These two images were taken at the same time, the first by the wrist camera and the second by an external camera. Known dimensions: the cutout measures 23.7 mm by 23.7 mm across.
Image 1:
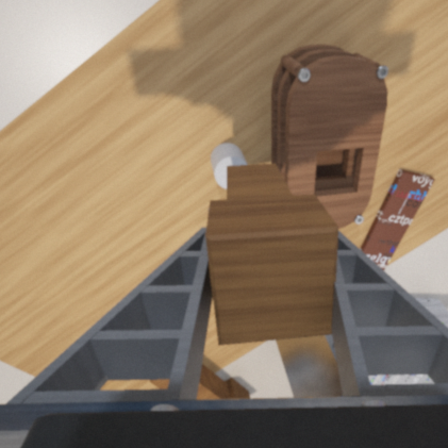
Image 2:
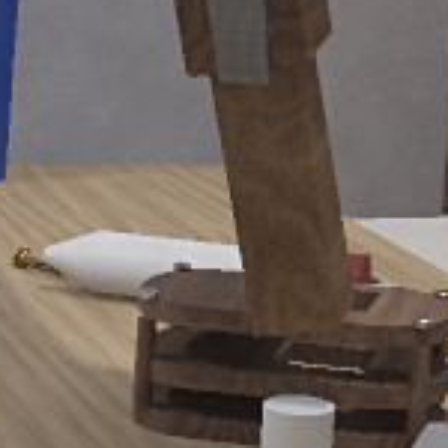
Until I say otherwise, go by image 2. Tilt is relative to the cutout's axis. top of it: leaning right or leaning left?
left

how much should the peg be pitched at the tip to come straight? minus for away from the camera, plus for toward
+5.0°

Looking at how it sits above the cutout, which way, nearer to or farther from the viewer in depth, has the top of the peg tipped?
Toward the viewer

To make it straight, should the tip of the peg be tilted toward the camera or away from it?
The tip should be tilted 5.0° toward the camera.

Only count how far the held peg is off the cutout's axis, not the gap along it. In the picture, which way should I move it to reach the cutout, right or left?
right

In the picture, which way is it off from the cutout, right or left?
left

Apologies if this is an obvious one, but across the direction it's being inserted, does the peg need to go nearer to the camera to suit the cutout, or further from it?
further

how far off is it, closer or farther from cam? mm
closer, 43.4 mm
